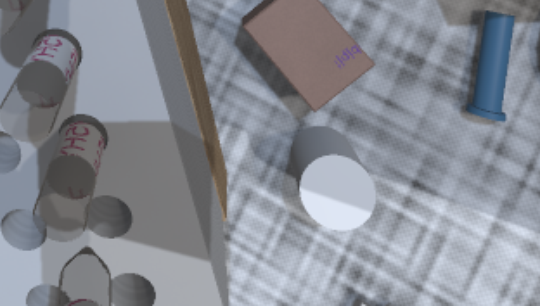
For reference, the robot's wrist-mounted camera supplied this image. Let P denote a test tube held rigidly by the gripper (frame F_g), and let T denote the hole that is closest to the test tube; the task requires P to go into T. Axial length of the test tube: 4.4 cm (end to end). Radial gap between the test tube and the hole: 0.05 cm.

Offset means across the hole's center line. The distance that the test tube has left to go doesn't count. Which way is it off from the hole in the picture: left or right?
Left

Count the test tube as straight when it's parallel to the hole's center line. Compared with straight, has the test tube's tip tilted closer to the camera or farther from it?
Farther from the camera.

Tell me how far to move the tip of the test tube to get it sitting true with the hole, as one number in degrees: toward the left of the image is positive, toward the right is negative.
-5°

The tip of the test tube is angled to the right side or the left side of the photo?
It is angled to the left side.

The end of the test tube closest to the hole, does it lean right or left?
It leans left.
